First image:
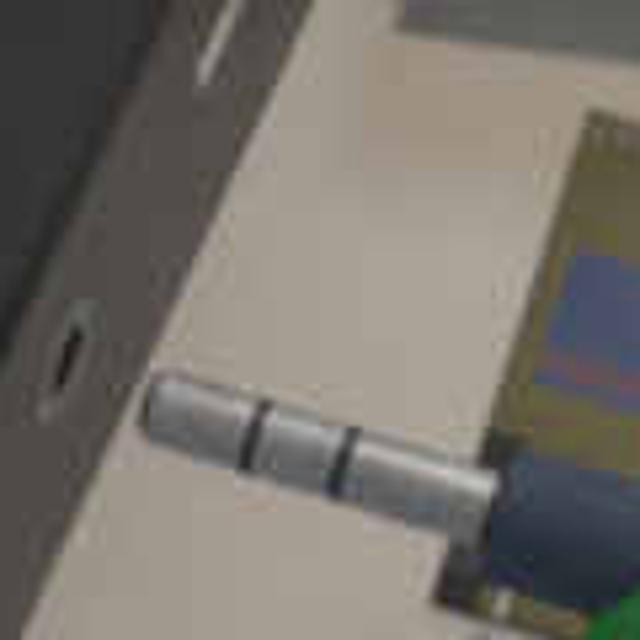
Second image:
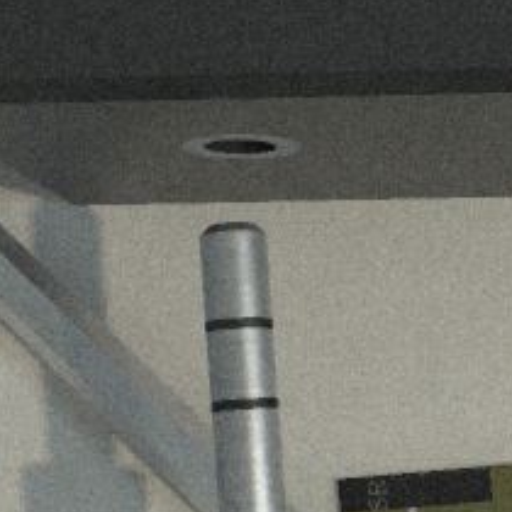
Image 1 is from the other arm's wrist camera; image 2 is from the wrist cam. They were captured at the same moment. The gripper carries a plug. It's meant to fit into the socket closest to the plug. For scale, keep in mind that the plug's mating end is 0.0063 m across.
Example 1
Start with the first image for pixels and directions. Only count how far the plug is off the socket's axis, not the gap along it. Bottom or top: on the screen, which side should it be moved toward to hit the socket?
top
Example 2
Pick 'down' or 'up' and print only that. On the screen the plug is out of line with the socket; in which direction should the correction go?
up
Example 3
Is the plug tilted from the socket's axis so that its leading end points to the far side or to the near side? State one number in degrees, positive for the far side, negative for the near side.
-1
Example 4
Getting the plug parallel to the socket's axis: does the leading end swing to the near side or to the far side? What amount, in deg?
Far side, 1°
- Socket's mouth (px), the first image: (66, 361)
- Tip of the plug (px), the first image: (146, 402)
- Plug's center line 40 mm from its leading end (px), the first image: (619, 551)
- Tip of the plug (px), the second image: (232, 226)
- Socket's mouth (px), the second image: (240, 146)
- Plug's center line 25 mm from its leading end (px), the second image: (251, 489)
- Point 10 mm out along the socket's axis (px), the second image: (242, 253)
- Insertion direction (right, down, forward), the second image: [-0.02, -1.00, -0.03]
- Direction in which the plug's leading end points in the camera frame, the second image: [-0.07, -1.00, -0.03]
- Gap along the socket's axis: 7.4 mm
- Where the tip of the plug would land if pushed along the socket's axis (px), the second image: (230, 146)
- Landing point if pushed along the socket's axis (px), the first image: (61, 371)
